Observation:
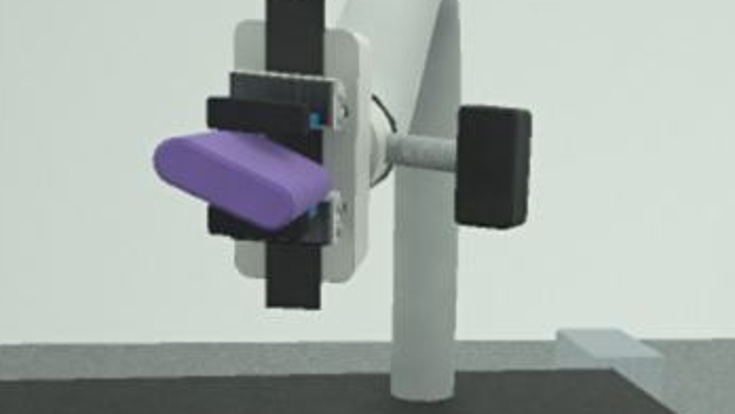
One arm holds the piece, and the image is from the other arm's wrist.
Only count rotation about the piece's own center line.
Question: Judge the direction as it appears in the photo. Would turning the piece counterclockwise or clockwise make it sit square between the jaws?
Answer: Counterclockwise
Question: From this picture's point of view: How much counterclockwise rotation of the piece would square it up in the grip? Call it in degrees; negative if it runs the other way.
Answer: +24
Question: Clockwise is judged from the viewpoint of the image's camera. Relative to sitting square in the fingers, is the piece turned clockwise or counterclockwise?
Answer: Clockwise
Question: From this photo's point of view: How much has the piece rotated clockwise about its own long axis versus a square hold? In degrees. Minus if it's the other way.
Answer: +24
